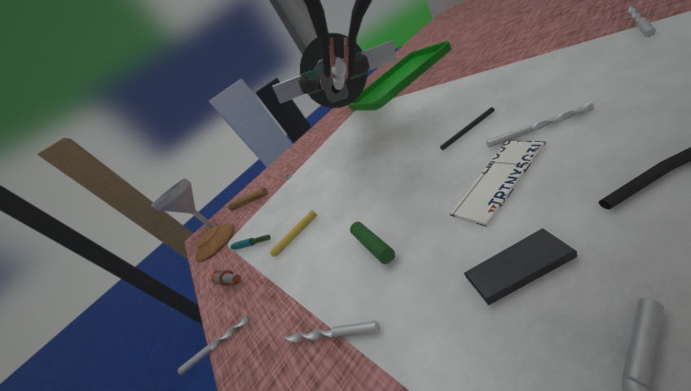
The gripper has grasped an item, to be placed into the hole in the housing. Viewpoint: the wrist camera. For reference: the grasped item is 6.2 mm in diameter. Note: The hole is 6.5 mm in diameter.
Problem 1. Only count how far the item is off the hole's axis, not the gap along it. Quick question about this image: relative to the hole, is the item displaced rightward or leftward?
It's displaced rightward.
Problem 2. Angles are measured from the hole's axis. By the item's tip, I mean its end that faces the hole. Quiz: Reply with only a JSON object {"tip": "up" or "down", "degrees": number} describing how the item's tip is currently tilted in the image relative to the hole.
{"tip": "down", "degrees": 3}
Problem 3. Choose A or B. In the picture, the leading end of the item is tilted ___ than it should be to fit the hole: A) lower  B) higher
A
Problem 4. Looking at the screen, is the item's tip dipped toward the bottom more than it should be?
Yes
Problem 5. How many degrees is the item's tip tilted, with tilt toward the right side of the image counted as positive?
-2°
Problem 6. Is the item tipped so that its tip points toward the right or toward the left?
Its tip points toward the left.
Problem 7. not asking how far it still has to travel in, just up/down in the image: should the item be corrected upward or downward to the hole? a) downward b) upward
a
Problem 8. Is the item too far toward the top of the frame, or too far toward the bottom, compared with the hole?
Too far toward the top
